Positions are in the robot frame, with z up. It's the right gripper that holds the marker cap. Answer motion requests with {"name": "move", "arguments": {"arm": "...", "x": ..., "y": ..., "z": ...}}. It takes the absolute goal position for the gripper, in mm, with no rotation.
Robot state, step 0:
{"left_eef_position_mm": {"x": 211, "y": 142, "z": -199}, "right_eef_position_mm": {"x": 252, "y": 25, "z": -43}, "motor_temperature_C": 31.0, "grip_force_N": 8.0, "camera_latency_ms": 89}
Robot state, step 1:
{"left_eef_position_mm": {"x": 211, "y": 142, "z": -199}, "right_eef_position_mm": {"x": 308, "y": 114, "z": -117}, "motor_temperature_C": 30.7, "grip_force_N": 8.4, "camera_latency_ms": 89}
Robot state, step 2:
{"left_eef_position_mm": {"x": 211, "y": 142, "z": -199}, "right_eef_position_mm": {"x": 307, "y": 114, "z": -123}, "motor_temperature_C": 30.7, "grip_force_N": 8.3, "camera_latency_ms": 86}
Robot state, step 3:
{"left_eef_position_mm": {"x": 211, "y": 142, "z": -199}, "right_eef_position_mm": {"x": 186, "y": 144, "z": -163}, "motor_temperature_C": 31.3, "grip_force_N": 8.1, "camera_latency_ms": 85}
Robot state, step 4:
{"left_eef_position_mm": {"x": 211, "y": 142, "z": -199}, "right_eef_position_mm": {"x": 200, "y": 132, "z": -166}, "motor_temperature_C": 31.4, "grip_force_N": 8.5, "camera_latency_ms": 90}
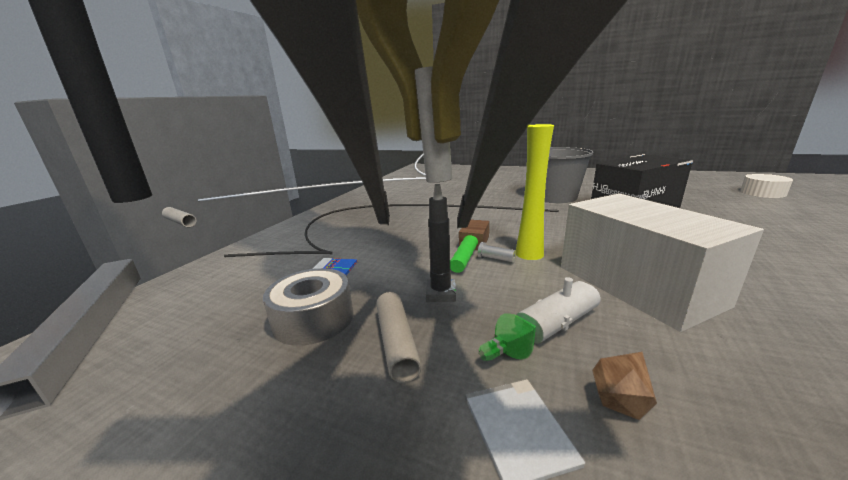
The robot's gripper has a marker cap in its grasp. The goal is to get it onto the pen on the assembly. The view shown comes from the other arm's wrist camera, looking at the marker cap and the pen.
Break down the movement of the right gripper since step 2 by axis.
{"x": -107, "y": 18, "z": -43}
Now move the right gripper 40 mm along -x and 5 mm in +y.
{"name": "move", "arguments": {"arm": "right", "x": 160, "y": 137, "z": -166}}
